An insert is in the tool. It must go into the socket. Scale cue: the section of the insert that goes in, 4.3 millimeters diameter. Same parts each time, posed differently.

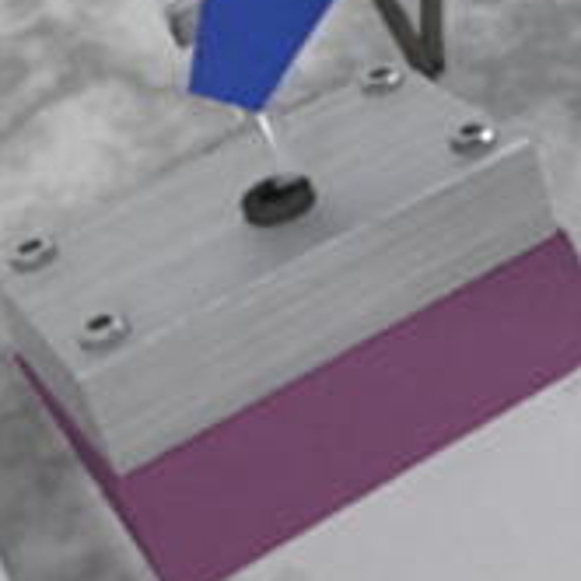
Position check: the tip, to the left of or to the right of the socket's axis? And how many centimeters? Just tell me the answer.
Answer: 0.26 cm right

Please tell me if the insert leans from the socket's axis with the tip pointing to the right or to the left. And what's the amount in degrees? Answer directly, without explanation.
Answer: 5° right
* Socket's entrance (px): [275, 191]
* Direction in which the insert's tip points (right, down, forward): [0.41, 0.91, -0.02]
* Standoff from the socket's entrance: 0.11 cm

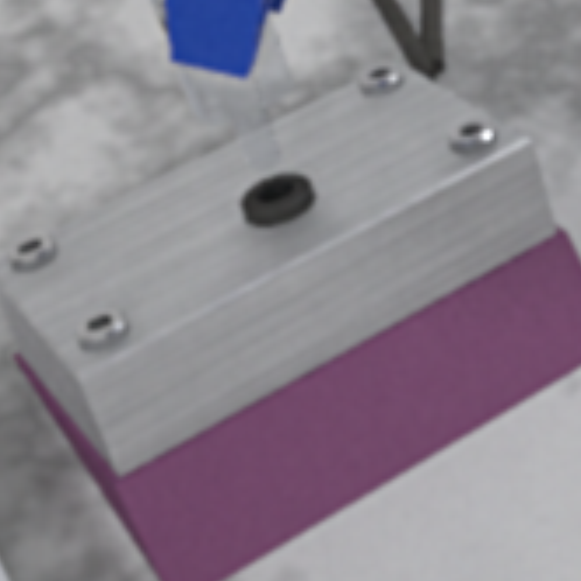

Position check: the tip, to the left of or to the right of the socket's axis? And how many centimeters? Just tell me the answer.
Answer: 0.00 cm

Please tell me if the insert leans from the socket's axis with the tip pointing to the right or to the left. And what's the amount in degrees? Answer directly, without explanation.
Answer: 0°
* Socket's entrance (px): [275, 191]
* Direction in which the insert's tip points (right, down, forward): [0.22, 0.87, 0.43]
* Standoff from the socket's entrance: 0.42 cm

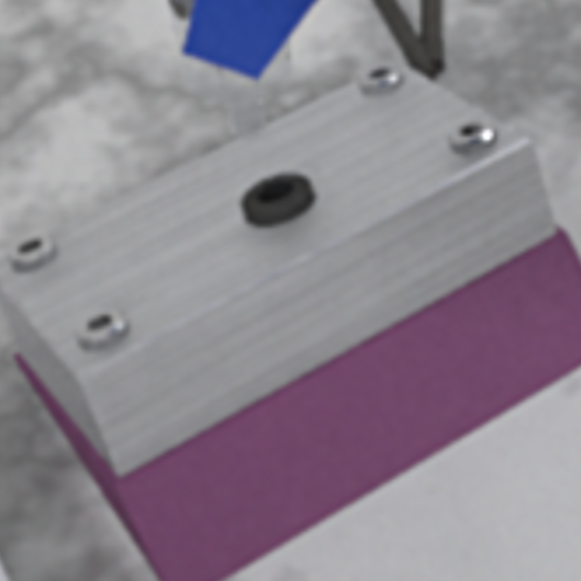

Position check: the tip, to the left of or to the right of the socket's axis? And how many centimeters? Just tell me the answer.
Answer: 0.06 cm left

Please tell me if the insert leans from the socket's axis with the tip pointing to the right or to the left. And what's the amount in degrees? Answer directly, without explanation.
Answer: 6° left
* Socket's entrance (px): [275, 191]
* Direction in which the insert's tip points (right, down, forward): [0.03, 0.77, 0.64]
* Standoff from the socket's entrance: 1.02 cm

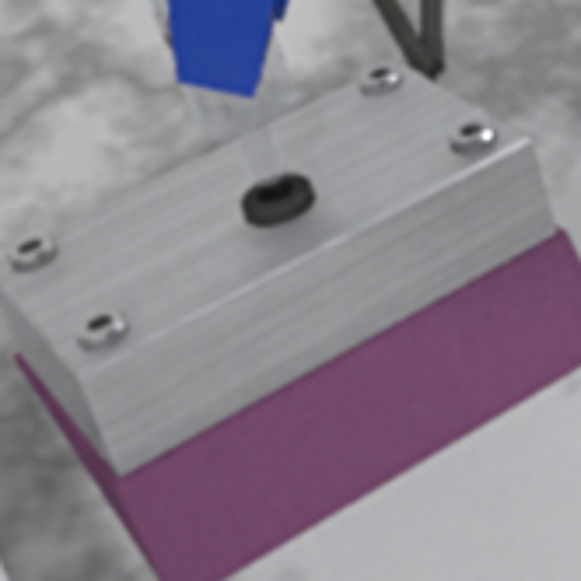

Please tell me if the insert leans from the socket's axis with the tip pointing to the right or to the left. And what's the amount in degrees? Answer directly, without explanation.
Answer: 0°
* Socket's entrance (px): [275, 191]
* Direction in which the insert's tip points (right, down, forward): [0.22, 0.87, 0.44]
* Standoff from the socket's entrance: 0.24 cm

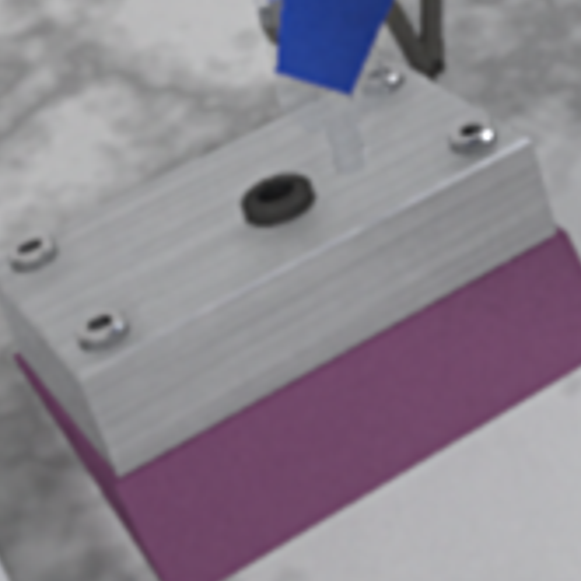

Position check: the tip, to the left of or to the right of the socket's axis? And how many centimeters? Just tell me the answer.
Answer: 1.00 cm right

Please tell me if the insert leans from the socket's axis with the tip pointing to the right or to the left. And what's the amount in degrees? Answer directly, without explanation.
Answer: 3° left
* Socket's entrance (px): [275, 191]
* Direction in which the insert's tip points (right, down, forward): [0.13, 0.84, 0.52]
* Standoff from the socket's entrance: 0.29 cm

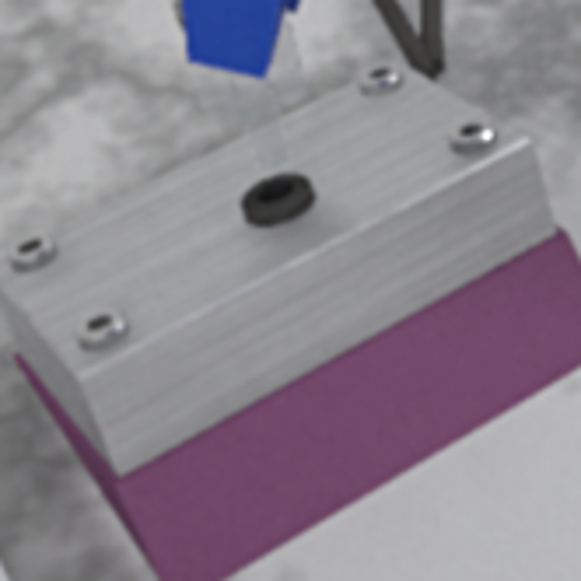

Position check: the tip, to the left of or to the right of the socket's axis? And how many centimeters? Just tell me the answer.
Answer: 0.10 cm right

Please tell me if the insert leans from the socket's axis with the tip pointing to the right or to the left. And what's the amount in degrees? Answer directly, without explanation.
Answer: 3° left
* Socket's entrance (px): [275, 191]
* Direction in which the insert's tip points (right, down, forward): [0.16, 0.87, 0.47]
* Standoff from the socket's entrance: 0.44 cm

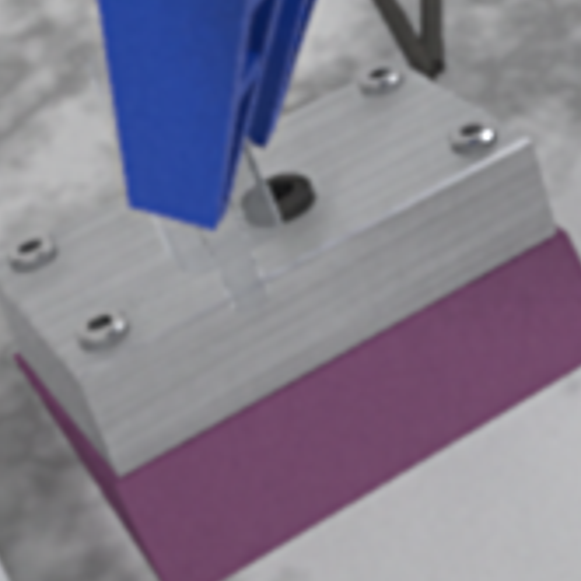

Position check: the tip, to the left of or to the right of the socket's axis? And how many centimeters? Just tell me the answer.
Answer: 0.68 cm left

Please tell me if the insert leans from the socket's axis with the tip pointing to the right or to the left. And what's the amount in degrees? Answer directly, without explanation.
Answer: 3° right
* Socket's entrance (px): [275, 191]
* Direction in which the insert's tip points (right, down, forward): [0.23, 0.82, 0.52]
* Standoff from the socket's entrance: 0.45 cm
